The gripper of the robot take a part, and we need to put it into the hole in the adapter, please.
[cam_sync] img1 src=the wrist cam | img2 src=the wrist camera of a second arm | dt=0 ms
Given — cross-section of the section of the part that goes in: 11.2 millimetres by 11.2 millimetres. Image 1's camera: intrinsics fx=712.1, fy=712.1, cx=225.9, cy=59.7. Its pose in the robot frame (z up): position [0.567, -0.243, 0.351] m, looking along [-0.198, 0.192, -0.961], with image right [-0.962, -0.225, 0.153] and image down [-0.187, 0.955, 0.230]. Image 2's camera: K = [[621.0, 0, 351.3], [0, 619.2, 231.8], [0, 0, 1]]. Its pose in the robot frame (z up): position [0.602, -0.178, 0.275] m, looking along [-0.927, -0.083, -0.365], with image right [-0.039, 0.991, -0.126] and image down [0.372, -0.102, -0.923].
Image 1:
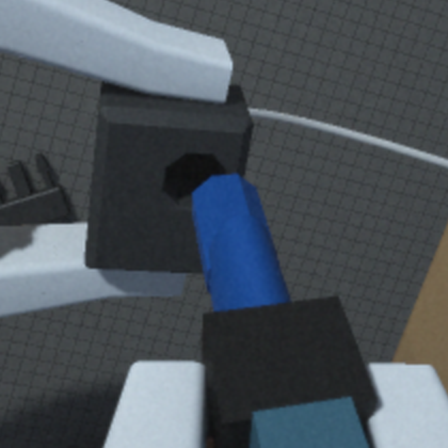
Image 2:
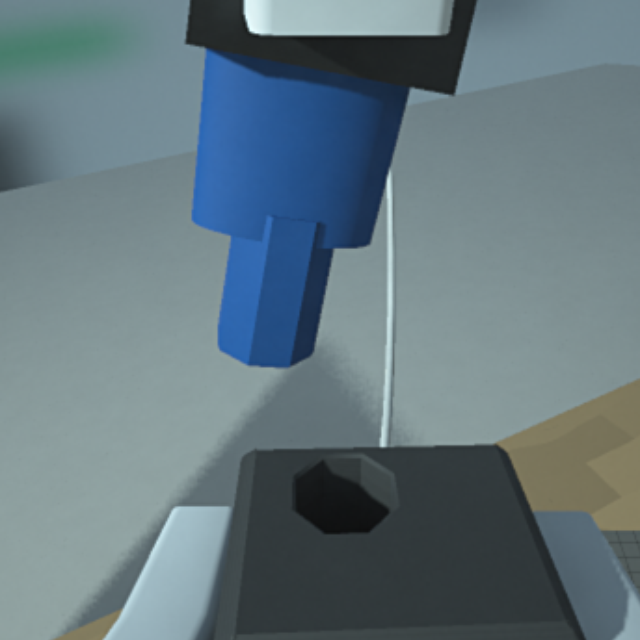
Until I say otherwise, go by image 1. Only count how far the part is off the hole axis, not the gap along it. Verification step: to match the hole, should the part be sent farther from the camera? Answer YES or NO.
YES
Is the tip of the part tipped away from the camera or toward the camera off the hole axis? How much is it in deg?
toward, 11.1°
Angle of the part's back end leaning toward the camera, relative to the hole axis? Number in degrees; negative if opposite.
-11.1
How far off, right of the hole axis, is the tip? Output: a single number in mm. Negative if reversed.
4.6
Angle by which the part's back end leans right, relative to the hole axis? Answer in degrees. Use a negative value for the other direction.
2.0
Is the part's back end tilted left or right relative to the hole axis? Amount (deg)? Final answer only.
right, 2.0°
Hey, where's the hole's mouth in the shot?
(196, 182)
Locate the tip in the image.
(223, 198)
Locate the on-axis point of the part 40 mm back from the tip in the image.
(277, 414)
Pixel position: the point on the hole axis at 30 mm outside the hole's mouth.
(210, 276)
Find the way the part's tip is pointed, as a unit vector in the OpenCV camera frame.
[-0.18, -0.53, 0.83]
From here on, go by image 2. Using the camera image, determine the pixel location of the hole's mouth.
(344, 490)
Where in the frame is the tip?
(264, 344)
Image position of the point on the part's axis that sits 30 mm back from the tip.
(307, 94)
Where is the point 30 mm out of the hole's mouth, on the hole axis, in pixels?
(350, 286)
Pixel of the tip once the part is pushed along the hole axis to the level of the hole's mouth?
(268, 482)
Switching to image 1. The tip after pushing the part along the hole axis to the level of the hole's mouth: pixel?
(211, 140)
